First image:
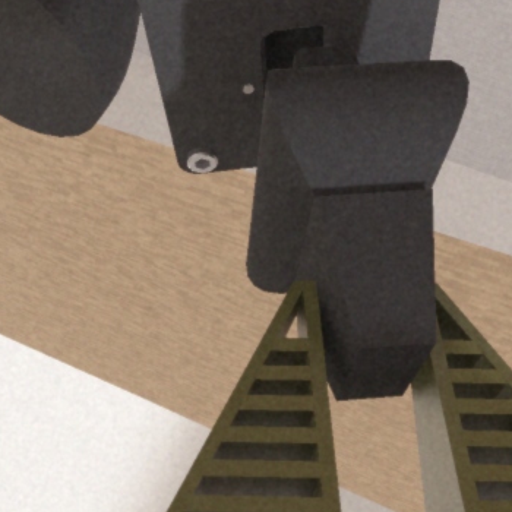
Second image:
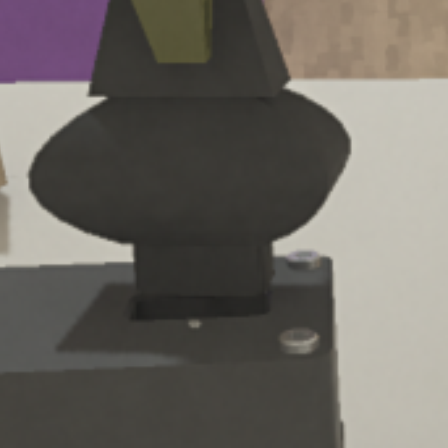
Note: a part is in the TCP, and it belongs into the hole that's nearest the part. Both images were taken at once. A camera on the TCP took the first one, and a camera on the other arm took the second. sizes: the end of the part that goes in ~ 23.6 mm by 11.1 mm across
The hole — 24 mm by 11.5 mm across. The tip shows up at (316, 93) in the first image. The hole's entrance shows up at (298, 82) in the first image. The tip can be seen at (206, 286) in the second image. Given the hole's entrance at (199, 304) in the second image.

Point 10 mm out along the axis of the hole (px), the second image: (194, 251)
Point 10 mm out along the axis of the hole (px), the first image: (304, 121)
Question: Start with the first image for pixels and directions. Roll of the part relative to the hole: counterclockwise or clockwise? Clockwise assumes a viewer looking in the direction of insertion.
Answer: Clockwise
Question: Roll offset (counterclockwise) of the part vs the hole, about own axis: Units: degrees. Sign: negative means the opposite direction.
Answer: -8
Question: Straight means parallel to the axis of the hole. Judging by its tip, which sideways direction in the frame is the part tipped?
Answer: Left
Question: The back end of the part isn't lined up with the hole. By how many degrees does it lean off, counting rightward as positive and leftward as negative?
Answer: +3°
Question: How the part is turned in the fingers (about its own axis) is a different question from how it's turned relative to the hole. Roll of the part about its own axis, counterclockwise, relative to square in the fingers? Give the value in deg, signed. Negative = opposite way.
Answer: 0
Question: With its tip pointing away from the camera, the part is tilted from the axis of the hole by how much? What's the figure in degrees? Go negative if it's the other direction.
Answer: -1
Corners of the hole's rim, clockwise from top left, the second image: (135, 295), (268, 289), (265, 313), (126, 319)
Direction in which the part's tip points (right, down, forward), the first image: [-0.08, -0.84, 0.53]
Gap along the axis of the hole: 2.2 mm
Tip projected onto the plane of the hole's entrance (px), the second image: (207, 297)
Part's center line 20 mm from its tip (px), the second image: (198, 177)
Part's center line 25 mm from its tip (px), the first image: (341, 199)
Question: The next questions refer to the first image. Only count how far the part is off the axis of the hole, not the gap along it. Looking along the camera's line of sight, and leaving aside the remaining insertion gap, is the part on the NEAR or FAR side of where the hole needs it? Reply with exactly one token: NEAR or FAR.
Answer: FAR
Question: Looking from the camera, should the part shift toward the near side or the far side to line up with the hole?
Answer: Near side
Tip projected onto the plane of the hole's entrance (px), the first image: (314, 84)
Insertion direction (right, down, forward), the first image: [-0.03, -0.84, 0.54]
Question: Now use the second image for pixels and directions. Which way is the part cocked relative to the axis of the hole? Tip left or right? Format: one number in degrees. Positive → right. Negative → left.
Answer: -1
